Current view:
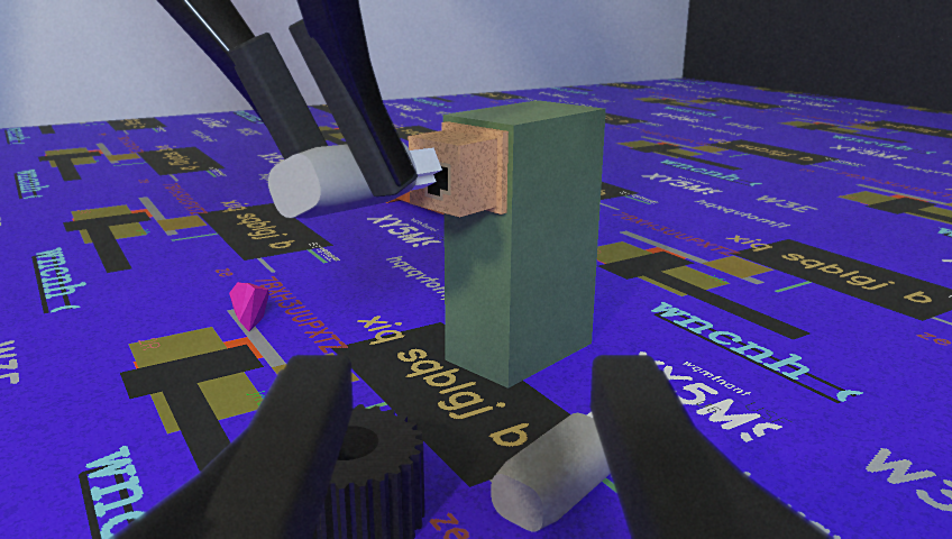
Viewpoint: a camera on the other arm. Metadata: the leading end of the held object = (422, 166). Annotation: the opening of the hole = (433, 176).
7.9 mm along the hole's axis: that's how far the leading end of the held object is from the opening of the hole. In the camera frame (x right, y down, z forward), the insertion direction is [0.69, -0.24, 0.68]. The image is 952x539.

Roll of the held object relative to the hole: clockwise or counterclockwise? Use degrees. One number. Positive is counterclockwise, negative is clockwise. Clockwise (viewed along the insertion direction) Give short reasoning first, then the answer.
Across its tip, its midline runs from (417, 152) to (428, 181)
Matched to the hole, that would run from (423, 150) to (422, 182)
So it's rolled about 29° counterclockwise
=> +29

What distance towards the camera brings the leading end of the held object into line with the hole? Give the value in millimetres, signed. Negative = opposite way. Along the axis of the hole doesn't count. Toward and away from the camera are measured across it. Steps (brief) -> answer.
Tip at (422, 166), hole at (433, 176)
Gap along the axis ≈ 7.9 mm
Pushed straight in, it lands at (443, 162)
Its miss has a component of 12.2 px closer to the camera
Scale that way ≈ 2.33 px/mm
Offset = 12.2 / 2.33 = 5.2 mm
=> -5.2

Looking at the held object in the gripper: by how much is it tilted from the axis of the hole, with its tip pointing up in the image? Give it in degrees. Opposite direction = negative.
-2

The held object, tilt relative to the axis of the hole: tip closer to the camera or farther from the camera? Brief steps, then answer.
Tip at (422, 166)
50 mm back along its center line: (295, 186)
If it were straight, that would be at (268, 199)
The difference has a component of 24.8 px closer to the camera
At about 2.28 px/mm, that's 24.8 / 2.28 = 10.9 mm
Its rear end leans asin(10.9 / 50) = 13° that way, so its tip points farther from the camera
=> farther

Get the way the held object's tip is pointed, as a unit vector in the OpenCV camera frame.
[0.53, -0.19, 0.83]

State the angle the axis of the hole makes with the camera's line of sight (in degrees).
48°

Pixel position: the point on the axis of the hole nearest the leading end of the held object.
(413, 180)
